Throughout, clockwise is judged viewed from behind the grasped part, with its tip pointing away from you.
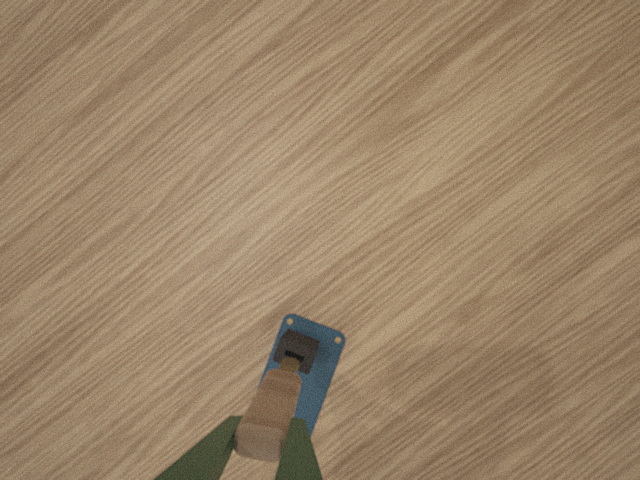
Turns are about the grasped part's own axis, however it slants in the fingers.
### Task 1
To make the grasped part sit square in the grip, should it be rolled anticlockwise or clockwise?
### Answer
Anticlockwise
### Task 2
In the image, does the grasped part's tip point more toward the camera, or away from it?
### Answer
Away
